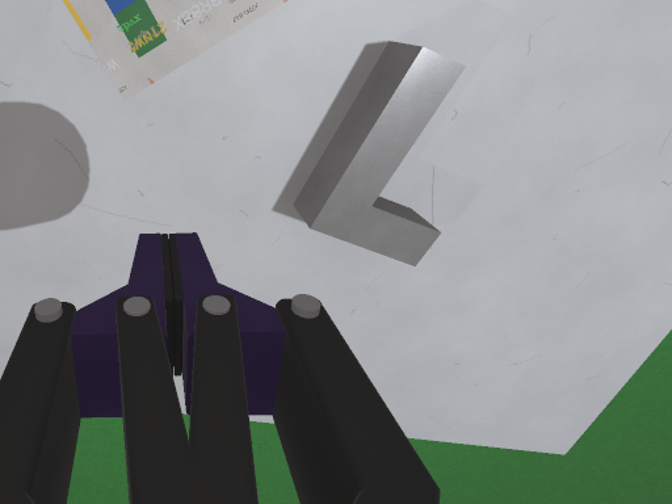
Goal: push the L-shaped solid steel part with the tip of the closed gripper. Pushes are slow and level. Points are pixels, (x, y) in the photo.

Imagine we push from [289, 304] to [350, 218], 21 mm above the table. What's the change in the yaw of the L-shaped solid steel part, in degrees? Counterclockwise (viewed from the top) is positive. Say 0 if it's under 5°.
0
